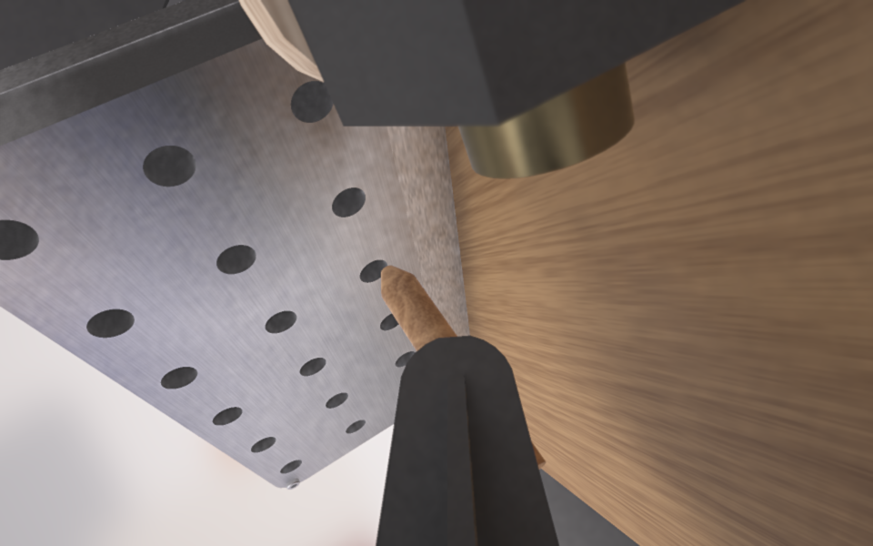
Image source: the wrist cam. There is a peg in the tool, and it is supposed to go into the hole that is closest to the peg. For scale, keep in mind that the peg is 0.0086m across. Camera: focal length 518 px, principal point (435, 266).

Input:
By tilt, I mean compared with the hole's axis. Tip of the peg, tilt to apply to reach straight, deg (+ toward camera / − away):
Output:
-4°
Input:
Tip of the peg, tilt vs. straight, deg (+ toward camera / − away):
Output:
4°
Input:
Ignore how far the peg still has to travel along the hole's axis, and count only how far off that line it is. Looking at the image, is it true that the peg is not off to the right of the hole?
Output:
Yes
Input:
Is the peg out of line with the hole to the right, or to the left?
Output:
left
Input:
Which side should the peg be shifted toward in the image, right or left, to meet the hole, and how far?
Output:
Right, 1.8 mm
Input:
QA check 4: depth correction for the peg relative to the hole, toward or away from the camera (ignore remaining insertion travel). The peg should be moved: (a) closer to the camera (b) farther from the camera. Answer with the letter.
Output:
a
